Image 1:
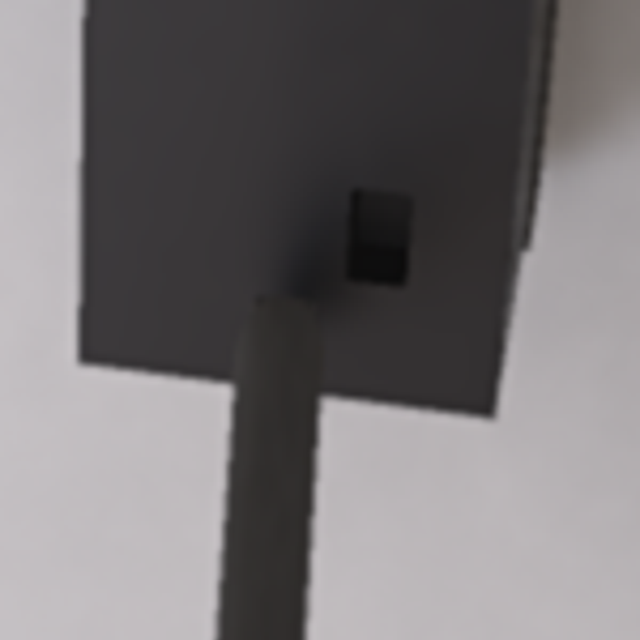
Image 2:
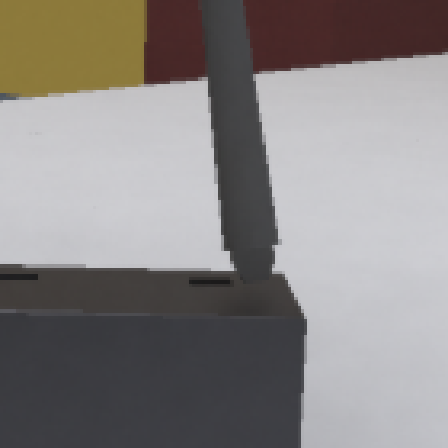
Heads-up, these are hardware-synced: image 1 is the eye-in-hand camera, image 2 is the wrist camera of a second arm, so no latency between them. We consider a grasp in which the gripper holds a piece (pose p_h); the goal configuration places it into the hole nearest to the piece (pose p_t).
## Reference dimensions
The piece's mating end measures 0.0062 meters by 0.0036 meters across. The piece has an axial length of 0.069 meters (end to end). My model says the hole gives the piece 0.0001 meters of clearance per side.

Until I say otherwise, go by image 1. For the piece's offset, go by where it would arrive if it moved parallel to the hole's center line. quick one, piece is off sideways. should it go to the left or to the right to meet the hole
to the right
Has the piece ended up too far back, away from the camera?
Yes
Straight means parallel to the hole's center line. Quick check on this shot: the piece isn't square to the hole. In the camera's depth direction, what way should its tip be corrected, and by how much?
Toward the camera, 11°
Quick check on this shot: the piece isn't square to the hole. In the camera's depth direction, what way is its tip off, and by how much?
Away from the camera, 11°
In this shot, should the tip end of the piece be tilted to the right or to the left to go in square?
It should be tilted to the right.
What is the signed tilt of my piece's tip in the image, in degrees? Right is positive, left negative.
-7°
